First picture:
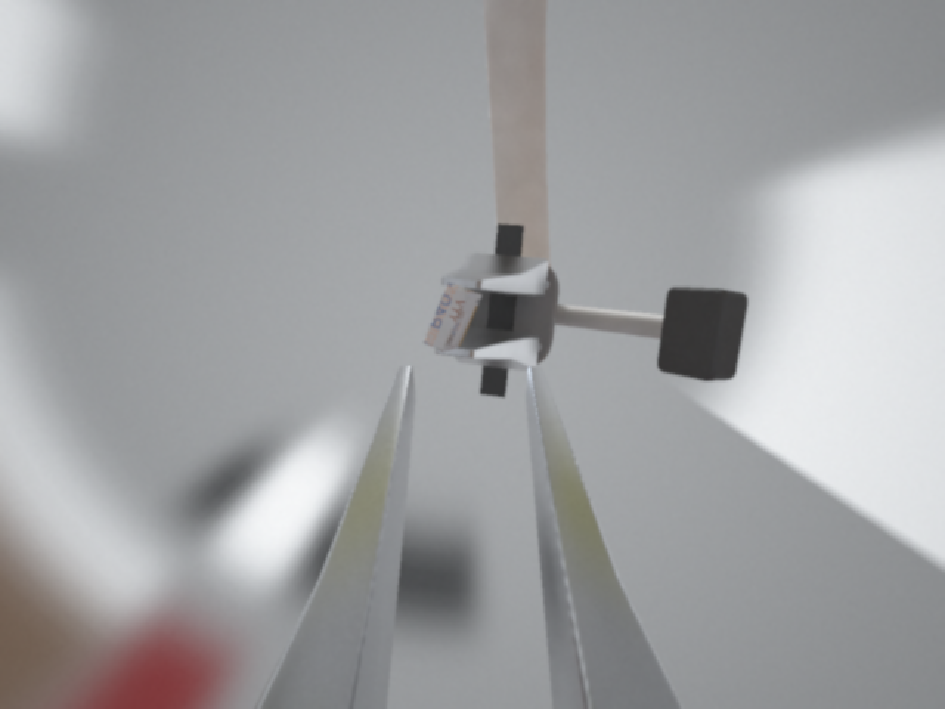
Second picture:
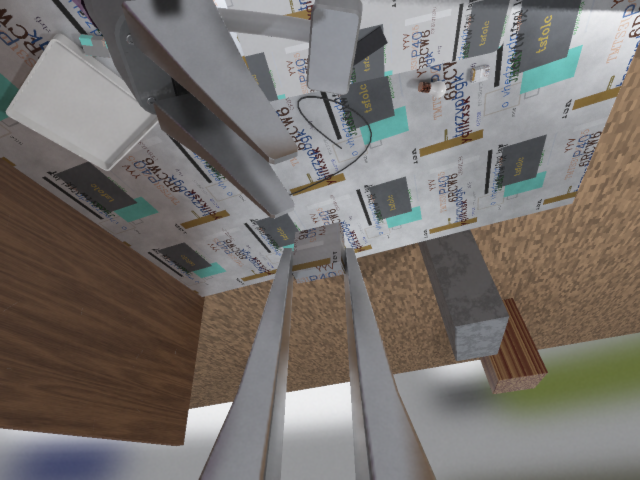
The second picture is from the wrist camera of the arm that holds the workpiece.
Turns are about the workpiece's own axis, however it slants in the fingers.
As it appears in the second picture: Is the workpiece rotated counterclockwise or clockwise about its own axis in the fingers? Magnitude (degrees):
counterclockwise, 17.9°

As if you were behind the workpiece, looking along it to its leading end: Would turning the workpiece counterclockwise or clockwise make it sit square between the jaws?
clockwise

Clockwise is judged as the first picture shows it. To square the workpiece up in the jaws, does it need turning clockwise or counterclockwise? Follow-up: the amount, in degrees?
counterclockwise, 17.9°

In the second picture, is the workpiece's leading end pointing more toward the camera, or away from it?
away
